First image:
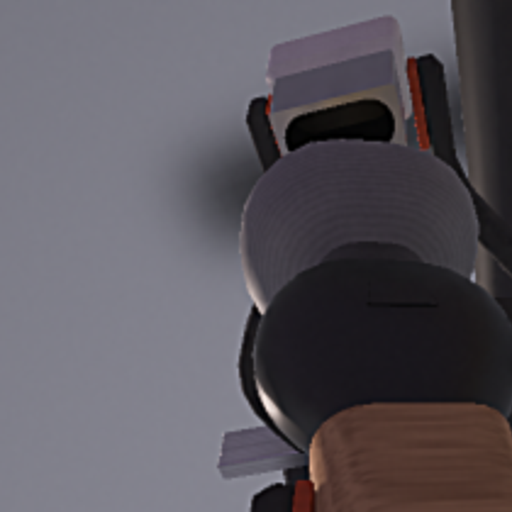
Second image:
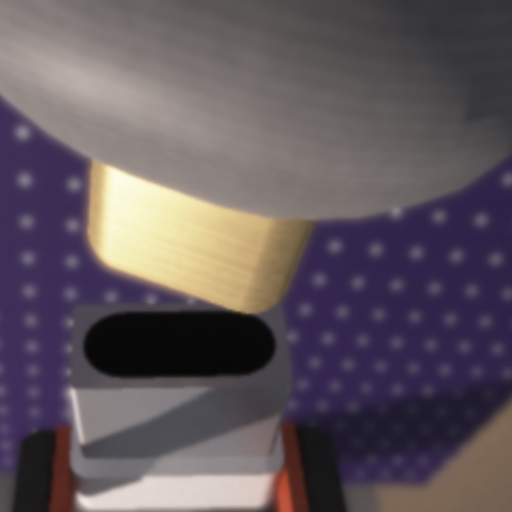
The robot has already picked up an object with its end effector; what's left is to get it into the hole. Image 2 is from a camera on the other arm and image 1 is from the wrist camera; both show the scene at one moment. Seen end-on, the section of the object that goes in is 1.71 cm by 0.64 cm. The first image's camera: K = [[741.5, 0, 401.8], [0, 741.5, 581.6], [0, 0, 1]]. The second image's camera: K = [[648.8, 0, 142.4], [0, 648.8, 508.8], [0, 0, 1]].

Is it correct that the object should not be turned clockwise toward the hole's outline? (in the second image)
Yes
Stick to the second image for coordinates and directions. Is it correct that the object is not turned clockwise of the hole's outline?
No
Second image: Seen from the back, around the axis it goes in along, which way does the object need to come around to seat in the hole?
Counterclockwise
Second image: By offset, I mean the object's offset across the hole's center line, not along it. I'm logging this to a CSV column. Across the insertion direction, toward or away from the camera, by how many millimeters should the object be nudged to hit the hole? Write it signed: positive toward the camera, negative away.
-2.4
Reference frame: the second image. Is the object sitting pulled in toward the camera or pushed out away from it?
Pulled in toward the camera, 2.4 mm.
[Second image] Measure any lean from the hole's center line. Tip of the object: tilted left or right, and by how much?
Left by 8°
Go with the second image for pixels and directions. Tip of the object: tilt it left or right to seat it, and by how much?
Right by 8°
